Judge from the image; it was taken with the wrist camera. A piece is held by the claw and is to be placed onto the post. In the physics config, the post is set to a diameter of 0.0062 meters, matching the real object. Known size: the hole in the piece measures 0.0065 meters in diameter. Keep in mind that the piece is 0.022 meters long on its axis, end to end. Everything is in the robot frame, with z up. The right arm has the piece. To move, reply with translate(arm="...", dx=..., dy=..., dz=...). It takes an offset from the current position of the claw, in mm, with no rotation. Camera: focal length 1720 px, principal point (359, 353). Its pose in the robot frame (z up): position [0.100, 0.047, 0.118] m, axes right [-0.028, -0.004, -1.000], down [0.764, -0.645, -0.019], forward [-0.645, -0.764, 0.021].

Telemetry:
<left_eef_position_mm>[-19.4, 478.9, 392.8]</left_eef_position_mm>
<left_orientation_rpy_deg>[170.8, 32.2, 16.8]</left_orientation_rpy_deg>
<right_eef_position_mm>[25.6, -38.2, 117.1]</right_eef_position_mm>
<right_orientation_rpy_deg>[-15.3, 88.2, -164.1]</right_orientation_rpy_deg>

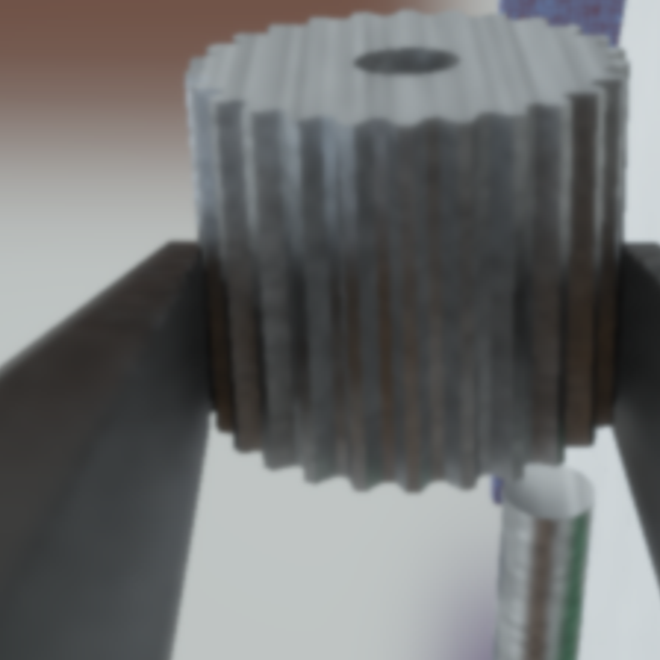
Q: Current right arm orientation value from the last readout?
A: [-15.3, 88.2, -164.1]
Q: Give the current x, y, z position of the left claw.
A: [-19.4, 478.9, 392.8]
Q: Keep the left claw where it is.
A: translate(arm="left", dx=0.0, dy=0.0, dz=0.0)
